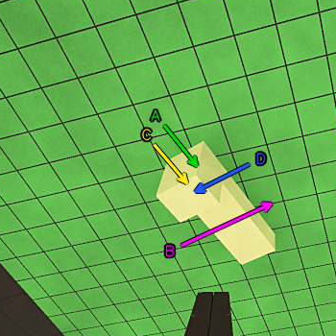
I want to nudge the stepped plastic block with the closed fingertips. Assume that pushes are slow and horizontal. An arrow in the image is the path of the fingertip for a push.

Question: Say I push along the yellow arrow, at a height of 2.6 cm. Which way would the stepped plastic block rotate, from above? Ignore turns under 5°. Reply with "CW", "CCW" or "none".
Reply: none
